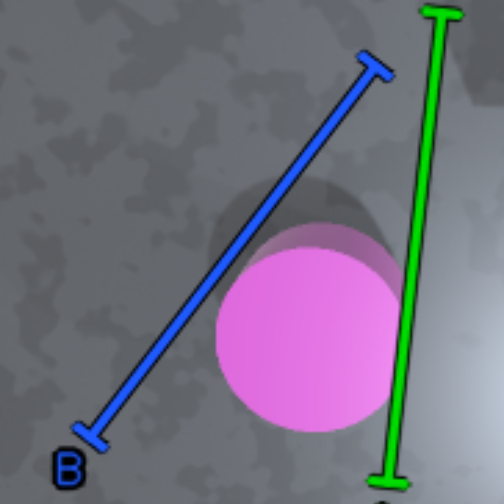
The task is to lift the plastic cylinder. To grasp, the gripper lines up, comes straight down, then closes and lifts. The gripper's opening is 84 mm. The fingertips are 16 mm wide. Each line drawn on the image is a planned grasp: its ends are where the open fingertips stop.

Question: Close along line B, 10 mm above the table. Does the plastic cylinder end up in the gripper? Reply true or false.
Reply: false
